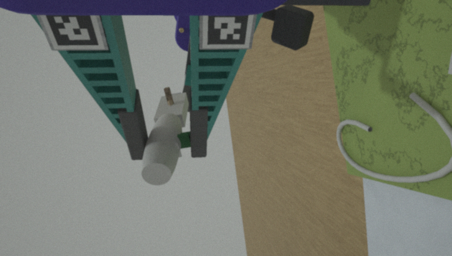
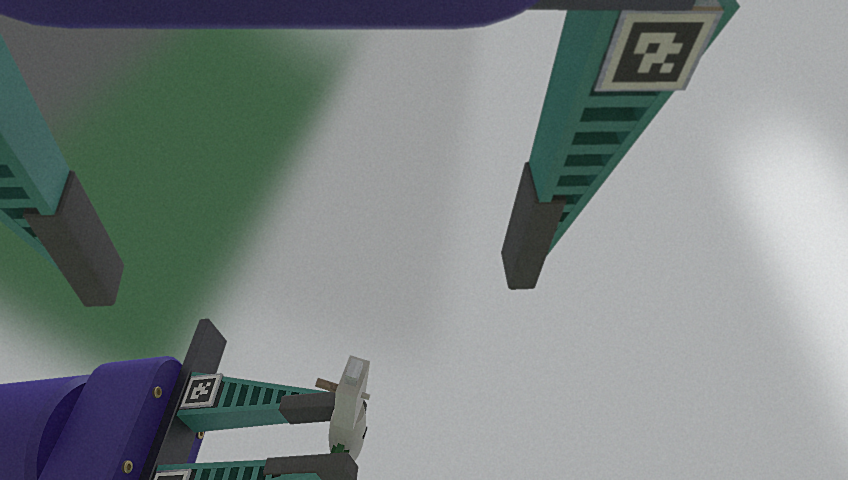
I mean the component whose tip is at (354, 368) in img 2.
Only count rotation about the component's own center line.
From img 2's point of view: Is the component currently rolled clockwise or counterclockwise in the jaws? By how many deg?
clockwise, 11 degrees
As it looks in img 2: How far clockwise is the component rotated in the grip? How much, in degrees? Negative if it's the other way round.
+11
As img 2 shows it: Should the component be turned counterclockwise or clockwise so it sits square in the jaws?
counterclockwise
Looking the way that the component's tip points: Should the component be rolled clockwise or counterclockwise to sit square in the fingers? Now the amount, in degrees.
clockwise, 11 degrees
